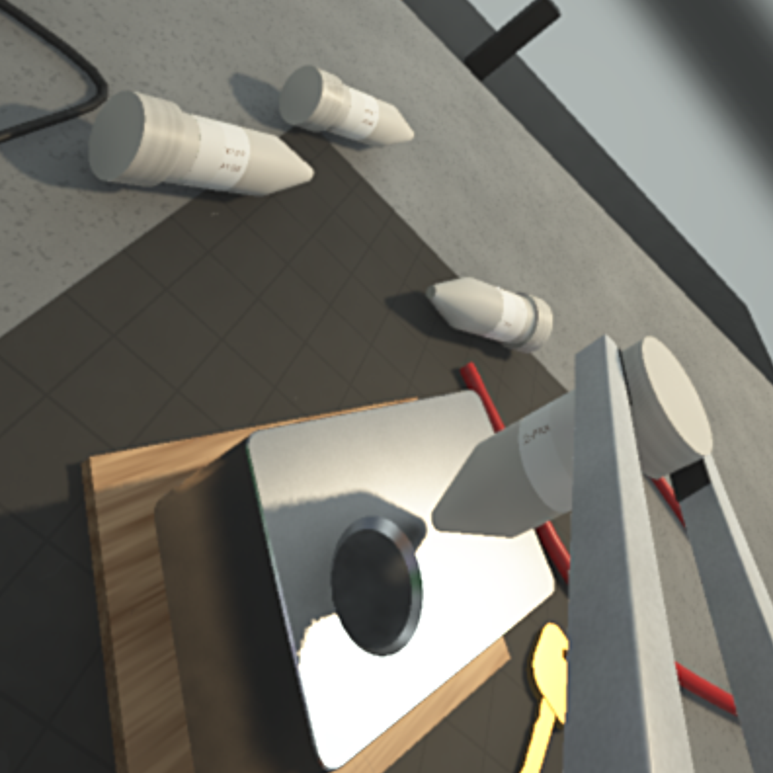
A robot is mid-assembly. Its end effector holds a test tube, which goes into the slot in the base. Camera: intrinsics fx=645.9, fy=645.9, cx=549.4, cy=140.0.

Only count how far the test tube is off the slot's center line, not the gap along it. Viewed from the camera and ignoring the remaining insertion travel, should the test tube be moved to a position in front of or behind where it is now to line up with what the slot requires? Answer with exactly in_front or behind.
in_front
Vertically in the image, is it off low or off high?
High
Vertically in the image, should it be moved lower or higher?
Lower
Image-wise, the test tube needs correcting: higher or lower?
Lower
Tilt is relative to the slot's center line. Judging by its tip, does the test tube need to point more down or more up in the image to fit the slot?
down
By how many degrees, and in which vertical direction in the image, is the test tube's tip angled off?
2° up
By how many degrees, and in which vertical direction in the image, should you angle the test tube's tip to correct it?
2° down
